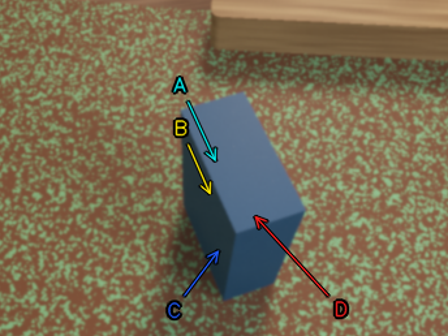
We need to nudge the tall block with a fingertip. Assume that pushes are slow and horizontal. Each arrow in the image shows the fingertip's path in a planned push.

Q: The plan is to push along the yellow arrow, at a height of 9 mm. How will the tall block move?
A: It slides along with almost no turn.
